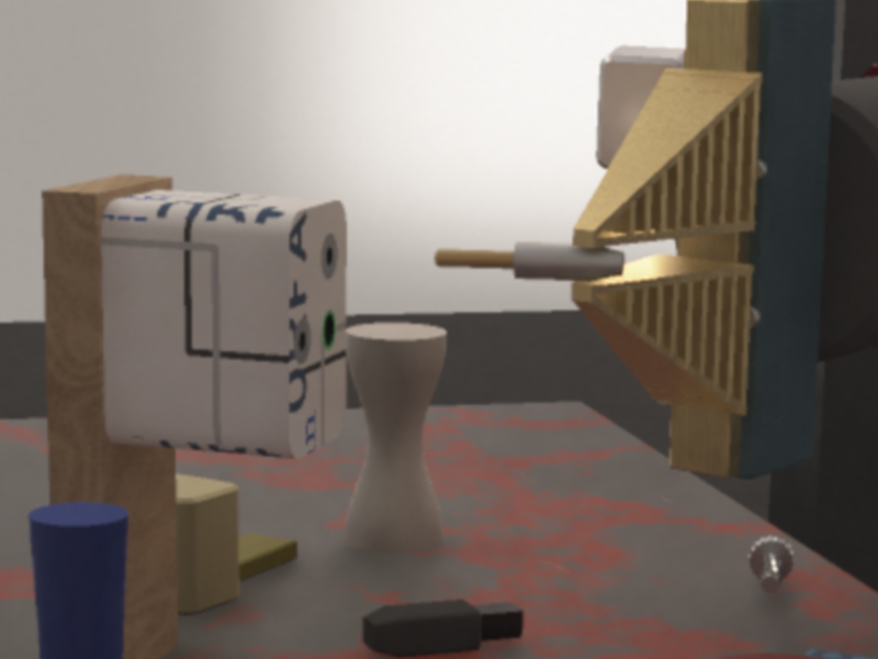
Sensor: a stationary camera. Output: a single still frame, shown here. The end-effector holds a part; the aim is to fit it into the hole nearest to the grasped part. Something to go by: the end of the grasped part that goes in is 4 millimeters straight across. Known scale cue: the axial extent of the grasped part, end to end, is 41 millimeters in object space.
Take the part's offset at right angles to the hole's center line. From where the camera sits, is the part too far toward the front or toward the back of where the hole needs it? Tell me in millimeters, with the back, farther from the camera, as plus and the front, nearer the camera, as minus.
+5.0 mm
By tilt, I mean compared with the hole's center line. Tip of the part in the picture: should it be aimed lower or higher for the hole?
higher
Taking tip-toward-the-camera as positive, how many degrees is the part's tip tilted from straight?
5.9 degrees
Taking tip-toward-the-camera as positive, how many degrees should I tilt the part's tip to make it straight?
-5.9 degrees
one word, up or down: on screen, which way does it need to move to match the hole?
down
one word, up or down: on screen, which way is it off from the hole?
up
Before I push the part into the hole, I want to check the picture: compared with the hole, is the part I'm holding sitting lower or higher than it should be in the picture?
higher
